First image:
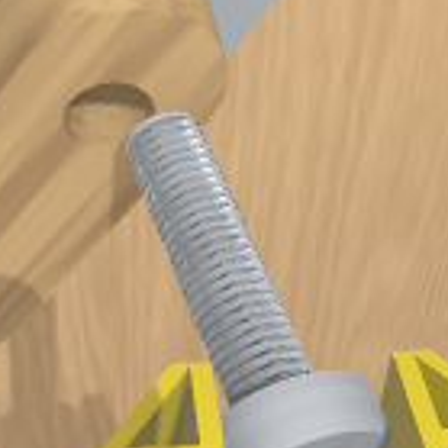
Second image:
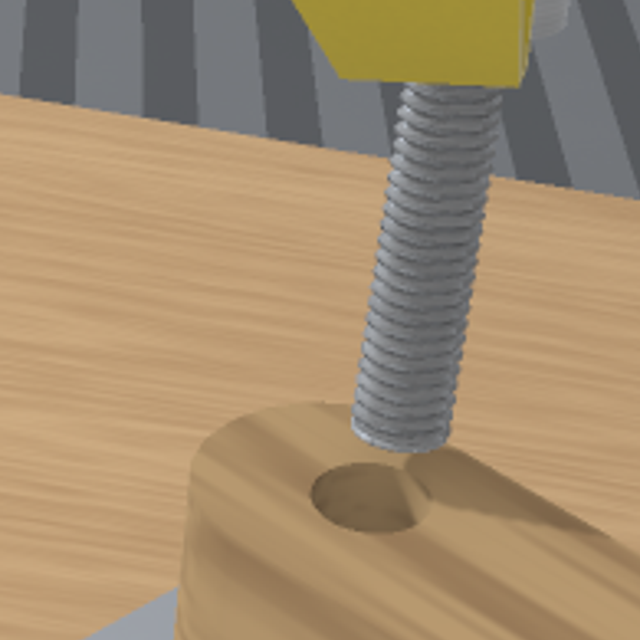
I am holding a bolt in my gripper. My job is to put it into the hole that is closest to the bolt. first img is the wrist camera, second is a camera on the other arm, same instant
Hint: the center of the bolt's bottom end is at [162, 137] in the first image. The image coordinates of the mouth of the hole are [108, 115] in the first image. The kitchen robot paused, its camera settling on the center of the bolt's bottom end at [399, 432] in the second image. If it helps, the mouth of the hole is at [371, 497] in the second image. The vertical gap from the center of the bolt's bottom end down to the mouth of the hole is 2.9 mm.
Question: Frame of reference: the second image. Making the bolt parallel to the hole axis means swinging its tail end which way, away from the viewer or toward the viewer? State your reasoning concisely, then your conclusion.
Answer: Tip at [399, 432]
20 mm back along its center line: [437, 190]
If it were straight, that would be at [428, 205]
The difference has a component of 18.2 px away from the viewer
At about 6.38 px/mm, that's 18.2 / 6.38 = 2.9 mm
Its tail end leans asin(2.9 / 20) = 8° that way, so its tip points toward the viewer
Answer: toward
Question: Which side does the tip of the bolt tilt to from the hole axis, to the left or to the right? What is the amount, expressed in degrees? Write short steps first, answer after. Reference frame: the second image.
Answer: Tip at [399, 432]
20 mm back along its center line: [437, 190]
If it were straight, that would be at [428, 205]
The difference has a component of 7.3 px to the right
At about 13.27 px/mm, that's 7.3 / 13.27 = 0.6 mm
Its tail end leans asin(0.6 / 20) = 2° that way, so its tip points to the left
Answer: 2 deg left
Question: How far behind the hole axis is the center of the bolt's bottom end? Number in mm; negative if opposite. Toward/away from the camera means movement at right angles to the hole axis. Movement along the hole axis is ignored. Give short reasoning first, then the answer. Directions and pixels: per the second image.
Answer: The second image: tip at [399, 432], hole at [371, 497]
The first image: tip at [162, 137], hole at [108, 115]
Let g be the gap along the axis, d the offset away from the second image's camera, and s the offset to the right in the second image
s ≈ 1.5 mm
In the second image it looks 5.1 mm out along the axis: 0.83 g + 0.56 d = 5.1
In the first image it looks 4.8 mm across the axis (right is positive): 1.0 d - 0.01 s = 4.8
Solving: g = 2.9 mm, d = 4.8 mm
Answer: 4.8
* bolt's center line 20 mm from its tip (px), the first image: [229, 291]
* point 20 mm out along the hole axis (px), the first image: [137, 271]
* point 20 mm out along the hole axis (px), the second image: [400, 268]
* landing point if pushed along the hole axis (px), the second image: [395, 463]
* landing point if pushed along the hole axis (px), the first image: [157, 116]
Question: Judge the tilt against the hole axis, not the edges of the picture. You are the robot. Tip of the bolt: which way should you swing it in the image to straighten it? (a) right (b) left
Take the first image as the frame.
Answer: a
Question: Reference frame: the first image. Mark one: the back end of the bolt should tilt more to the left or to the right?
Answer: left
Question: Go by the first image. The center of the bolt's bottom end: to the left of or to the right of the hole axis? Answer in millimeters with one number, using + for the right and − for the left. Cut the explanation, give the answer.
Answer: 4.8
